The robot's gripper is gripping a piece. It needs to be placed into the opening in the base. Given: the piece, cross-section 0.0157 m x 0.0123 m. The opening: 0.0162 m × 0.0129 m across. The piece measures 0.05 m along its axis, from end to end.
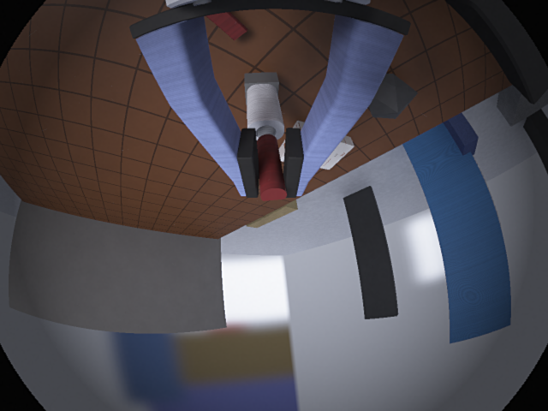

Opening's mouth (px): (266, 132)
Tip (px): (267, 142)
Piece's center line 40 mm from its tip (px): (272, 182)
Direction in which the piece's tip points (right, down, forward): [-0.10, -0.85, 0.52]
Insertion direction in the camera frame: [-0.10, -0.92, 0.38]
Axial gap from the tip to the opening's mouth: 10.0 mm
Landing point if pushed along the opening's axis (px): (266, 132)
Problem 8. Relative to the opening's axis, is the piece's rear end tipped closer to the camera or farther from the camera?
Closer
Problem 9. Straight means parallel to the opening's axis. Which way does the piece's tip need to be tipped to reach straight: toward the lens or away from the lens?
Toward the lens, by 9°.
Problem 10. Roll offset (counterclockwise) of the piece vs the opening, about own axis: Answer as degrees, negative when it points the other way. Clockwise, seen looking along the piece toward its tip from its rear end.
2
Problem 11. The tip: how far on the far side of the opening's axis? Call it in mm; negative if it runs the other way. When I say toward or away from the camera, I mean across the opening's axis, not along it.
0.1
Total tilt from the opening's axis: 9°
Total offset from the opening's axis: 0.1 mm
